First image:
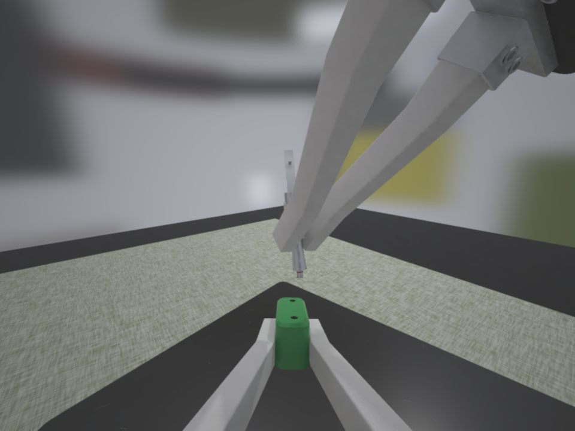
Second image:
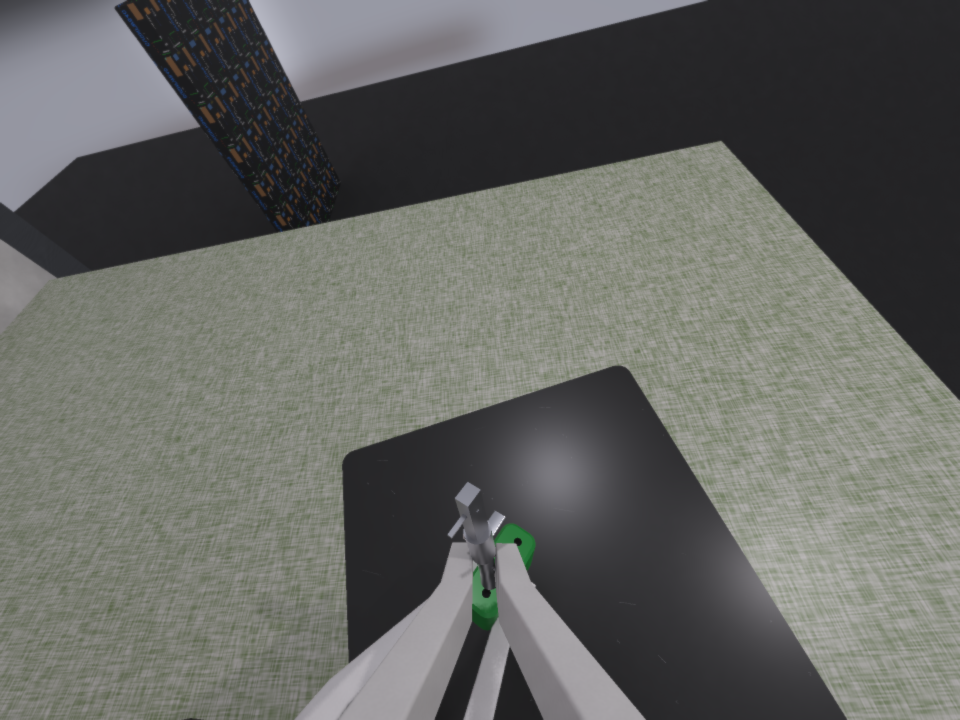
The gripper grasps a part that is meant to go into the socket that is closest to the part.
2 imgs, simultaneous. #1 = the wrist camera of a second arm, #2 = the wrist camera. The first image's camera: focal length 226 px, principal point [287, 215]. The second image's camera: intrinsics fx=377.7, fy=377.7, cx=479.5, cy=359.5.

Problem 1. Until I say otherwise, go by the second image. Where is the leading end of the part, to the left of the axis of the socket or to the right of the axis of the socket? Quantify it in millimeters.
right, 2.2 mm
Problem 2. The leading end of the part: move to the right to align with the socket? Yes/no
no
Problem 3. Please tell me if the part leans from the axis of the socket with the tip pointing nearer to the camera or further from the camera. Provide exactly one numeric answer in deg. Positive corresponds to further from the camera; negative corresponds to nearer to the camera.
-1
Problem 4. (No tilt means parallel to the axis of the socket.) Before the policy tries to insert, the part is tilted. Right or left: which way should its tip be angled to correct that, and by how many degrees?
Left, 7 degrees
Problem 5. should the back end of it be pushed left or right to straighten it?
right
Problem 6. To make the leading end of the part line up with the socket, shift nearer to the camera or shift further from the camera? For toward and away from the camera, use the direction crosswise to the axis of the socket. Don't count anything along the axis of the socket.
further
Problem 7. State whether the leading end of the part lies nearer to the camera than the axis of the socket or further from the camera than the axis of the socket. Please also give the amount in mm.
nearer, 2.8 mm
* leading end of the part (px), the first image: [300, 277]
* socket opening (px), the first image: [294, 317]
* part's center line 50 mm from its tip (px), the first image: [292, 195]
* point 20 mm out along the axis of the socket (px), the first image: [294, 284]
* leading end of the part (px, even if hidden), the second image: [491, 583]
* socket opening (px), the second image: [486, 593]
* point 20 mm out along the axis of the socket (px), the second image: [486, 579]
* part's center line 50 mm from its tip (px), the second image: [477, 532]
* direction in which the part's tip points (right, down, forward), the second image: [0.12, 0.75, 0.65]
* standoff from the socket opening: 24.5 mm
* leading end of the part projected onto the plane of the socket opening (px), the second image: [490, 599]
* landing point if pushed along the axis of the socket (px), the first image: [299, 318]
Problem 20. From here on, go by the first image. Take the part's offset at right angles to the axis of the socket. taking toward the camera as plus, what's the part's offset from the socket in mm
+1.0 mm
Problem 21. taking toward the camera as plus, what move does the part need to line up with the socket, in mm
-1.0 mm
